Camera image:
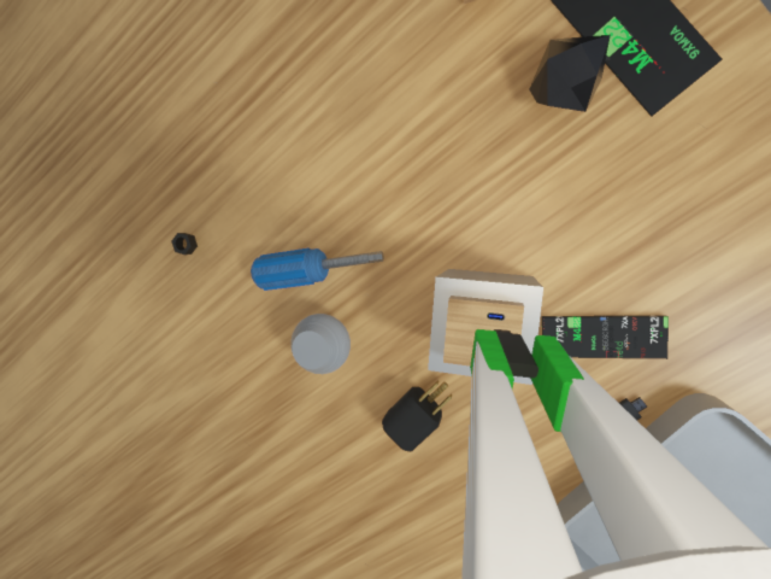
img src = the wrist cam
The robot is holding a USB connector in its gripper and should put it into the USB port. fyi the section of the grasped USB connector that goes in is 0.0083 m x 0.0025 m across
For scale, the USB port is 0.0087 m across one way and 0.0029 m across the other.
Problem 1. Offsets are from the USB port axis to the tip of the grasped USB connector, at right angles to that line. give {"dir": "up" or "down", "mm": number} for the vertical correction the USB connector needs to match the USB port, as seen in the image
{"dir": "up", "mm": 2.6}

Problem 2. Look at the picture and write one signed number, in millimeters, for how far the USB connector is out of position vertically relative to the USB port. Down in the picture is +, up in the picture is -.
+2.6 mm

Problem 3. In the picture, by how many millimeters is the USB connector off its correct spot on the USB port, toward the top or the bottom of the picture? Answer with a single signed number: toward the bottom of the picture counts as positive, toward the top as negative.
+2.6 mm

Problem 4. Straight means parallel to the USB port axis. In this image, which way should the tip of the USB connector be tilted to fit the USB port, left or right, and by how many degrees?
Right, 9 degrees

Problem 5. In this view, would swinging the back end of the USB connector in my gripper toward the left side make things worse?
No

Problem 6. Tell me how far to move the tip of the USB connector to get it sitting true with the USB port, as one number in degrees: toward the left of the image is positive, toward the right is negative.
-9°

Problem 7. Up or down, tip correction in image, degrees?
Down 10°

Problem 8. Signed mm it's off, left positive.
-3.0 mm

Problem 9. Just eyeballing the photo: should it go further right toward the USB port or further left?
It should go further left.

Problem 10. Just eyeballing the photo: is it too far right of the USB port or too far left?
It's too far right.
